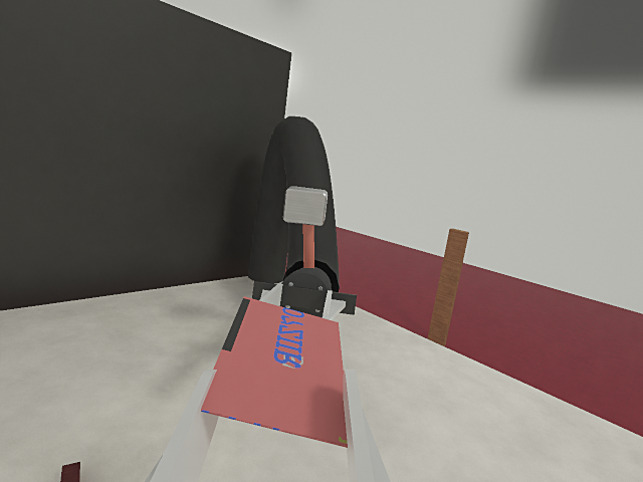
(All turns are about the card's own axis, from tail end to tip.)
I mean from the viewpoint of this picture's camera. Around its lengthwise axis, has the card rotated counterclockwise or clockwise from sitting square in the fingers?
clockwise
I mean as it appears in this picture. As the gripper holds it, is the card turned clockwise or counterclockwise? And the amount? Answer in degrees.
clockwise, 17 deg
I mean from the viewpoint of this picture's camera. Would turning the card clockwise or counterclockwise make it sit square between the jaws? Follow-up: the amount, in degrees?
counterclockwise, 17 deg
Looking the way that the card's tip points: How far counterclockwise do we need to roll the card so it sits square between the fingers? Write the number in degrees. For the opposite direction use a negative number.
17
